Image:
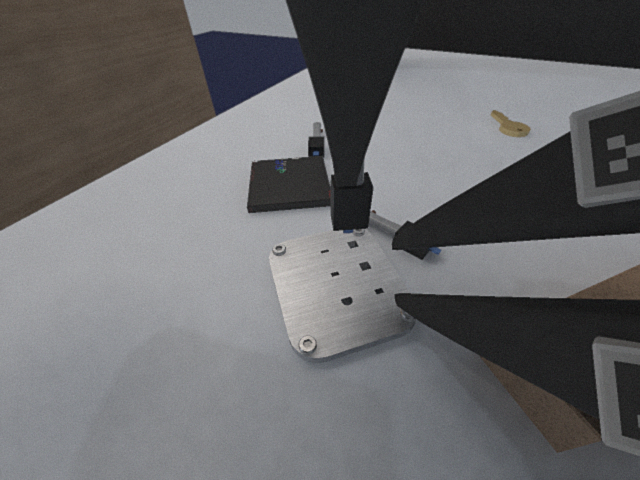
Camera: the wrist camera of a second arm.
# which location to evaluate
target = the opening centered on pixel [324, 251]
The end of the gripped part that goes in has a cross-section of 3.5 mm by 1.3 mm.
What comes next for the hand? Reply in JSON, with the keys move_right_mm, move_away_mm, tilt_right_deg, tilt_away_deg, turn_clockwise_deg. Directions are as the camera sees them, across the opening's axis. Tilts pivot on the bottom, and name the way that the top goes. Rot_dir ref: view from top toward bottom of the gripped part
{"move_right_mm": -8.7, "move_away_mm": 15.7, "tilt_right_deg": 0, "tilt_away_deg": 0, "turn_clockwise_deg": -13}
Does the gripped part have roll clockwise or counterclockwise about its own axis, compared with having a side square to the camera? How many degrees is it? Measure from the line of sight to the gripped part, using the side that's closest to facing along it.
Hard to tell from this view: somewhere between 13° clockwise and 27° counterclockwise. A closer look or another angle would help.
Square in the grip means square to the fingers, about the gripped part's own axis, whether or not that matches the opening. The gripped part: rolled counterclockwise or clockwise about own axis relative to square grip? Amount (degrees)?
Hard to tell from this view: somewhere between 3° clockwise and 37° counterclockwise. A closer look or another angle would help.
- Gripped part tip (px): (348, 232)
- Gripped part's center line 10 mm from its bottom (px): (349, 208)
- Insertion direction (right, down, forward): [0.02, 0.69, 0.72]
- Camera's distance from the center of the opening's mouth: 12.5 cm
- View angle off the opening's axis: 43°
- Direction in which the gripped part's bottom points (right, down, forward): [0.02, 0.69, 0.72]
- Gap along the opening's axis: 0.0267 m
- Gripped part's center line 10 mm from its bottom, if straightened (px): (349, 208)
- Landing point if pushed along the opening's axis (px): (344, 280)
